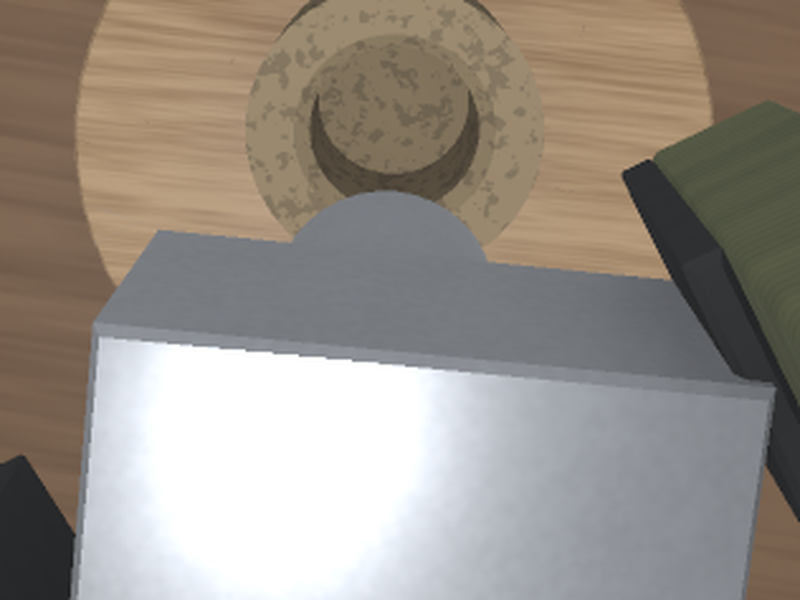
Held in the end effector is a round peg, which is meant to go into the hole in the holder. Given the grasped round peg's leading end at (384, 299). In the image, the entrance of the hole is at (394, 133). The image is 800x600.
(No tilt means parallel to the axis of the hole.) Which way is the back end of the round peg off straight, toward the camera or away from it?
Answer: Toward the camera, by 3°.
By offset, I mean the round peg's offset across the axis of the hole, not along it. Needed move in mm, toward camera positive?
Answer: 9.7 mm
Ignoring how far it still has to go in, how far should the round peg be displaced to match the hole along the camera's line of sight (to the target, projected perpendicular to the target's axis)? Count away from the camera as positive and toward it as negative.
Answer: -9.7 mm
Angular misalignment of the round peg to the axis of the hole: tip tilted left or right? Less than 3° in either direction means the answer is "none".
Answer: none
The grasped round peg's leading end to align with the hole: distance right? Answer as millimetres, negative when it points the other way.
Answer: 1.4
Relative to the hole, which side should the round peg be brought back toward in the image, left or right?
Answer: Right
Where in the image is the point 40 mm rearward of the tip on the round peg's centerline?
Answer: (395, 554)
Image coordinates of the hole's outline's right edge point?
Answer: (481, 133)
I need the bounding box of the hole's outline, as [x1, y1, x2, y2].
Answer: [308, 48, 481, 216]
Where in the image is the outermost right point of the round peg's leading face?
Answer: (494, 297)
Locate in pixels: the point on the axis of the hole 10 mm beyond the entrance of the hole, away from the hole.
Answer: (395, 155)
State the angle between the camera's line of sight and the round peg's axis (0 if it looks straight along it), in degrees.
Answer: 22°
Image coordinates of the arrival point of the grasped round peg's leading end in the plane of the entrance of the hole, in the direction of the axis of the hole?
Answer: (385, 202)
